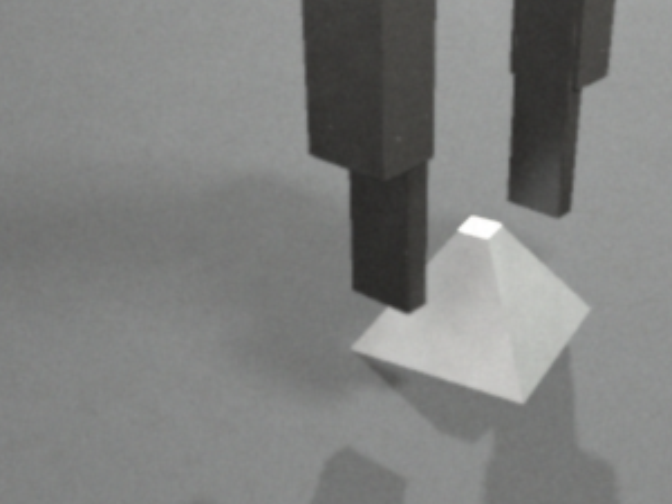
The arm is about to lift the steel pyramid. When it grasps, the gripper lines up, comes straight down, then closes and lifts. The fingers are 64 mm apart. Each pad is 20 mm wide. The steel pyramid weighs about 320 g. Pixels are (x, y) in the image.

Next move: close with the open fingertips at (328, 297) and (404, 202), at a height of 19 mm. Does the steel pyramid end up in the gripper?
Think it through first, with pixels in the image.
Way in: clear.
Between the pads: nothing. They close 9 mm to the side of it.
Answer: No
